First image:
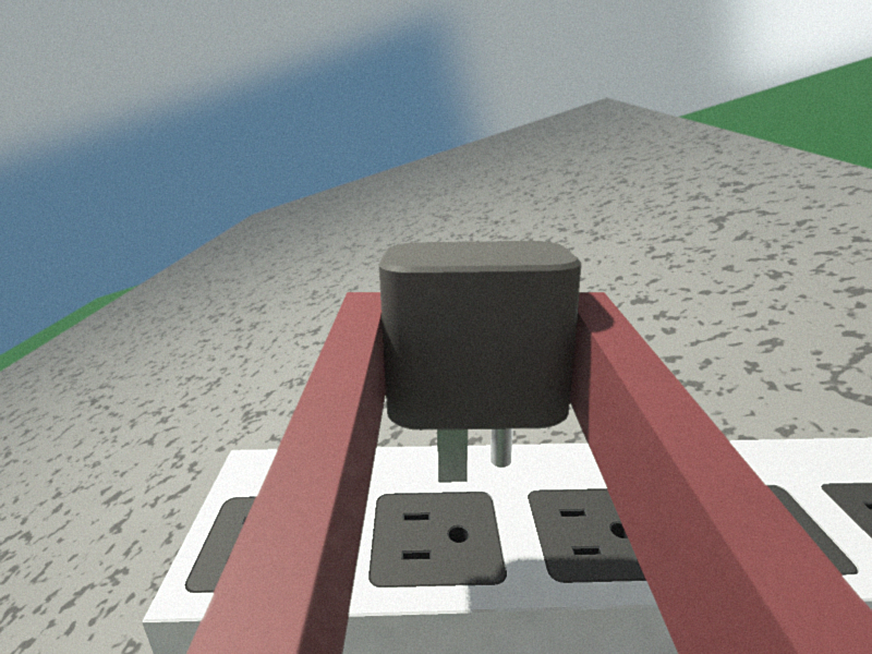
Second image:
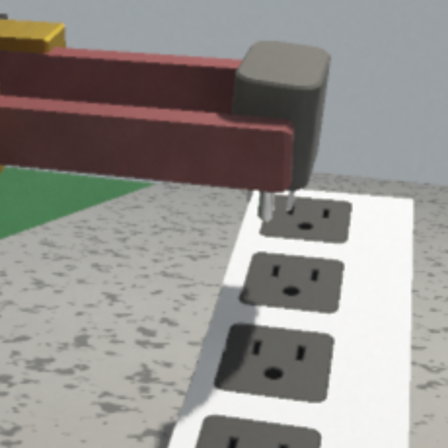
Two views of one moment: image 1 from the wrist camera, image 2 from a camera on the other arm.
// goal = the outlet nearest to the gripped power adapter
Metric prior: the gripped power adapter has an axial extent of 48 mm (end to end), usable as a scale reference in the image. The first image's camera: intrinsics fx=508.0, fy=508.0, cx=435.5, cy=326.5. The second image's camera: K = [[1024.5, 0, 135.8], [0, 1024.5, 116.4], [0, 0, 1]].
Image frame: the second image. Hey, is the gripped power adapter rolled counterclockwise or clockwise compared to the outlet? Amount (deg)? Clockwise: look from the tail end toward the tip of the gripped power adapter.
Clockwise, 2°

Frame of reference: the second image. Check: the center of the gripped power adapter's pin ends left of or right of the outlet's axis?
Left

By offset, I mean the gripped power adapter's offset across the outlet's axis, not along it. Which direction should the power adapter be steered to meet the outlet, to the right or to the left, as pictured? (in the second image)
It should be steered to the right.

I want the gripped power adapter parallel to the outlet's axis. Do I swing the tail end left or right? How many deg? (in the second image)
Left, 5°

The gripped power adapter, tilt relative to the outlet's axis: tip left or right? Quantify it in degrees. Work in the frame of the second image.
Left, 5°

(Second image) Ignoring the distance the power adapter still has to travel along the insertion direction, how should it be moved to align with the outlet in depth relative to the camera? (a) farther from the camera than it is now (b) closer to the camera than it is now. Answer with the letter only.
a
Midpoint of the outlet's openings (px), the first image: [436, 534]
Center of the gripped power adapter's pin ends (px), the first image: [474, 463]
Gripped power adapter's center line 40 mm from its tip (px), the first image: [476, 291]
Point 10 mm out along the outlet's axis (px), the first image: [436, 505]
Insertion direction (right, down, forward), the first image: [0.00, 0.91, 0.42]
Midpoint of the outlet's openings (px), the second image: [293, 281]
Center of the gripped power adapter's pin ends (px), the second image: [267, 209]
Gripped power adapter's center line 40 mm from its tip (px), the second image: [281, 87]
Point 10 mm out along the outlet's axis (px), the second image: [294, 254]
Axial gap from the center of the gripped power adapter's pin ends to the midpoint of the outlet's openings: 29.7 mm
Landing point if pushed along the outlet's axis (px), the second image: [265, 292]
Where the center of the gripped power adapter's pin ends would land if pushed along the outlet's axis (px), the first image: [470, 558]

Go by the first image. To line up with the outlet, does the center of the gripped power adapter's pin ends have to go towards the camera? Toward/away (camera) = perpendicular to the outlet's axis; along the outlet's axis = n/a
No

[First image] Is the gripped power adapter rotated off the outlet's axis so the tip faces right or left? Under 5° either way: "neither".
neither
